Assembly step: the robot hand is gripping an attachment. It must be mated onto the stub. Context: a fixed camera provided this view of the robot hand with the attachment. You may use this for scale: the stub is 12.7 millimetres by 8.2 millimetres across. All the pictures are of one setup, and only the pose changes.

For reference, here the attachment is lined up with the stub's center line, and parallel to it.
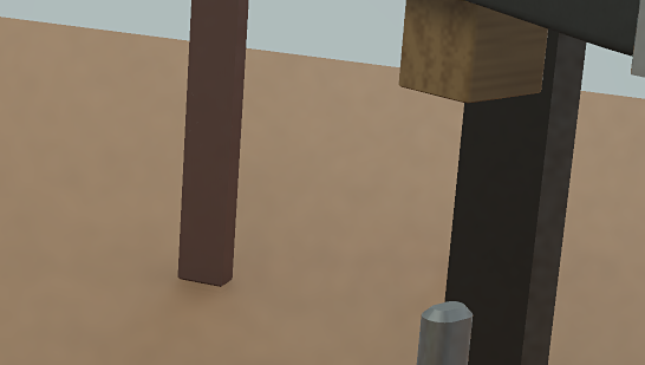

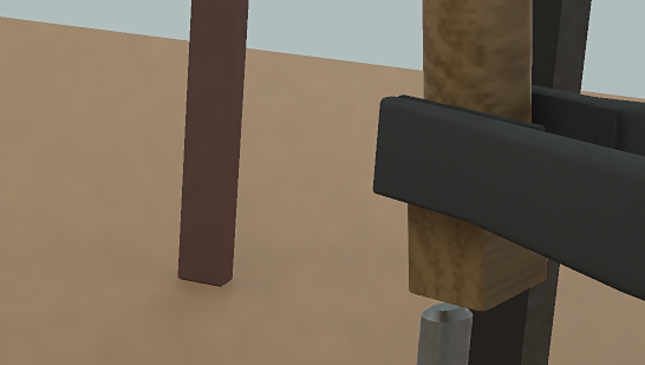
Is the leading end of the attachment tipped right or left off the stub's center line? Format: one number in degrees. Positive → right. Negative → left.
6
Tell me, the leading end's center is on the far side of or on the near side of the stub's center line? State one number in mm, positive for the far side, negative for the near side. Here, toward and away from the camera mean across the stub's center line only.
-6
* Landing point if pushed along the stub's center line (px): (474, 317)
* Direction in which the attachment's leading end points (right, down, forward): [0.07, 0.94, 0.34]
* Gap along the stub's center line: 7 mm

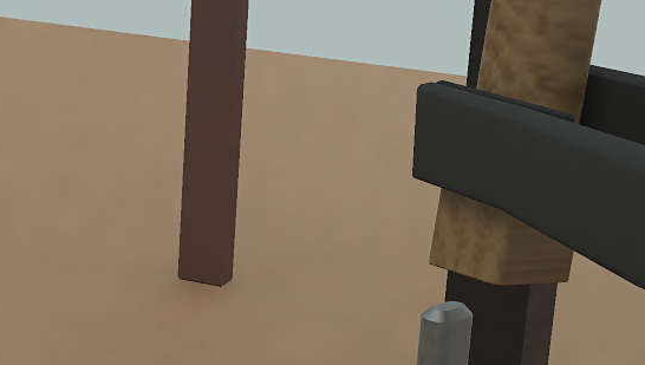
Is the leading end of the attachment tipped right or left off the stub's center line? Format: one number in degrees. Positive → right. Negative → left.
-4
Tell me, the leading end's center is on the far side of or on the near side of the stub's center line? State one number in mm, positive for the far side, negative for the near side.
-7
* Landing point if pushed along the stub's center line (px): (493, 321)
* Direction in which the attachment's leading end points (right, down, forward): [-0.13, 0.97, 0.19]
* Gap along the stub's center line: 11 mm
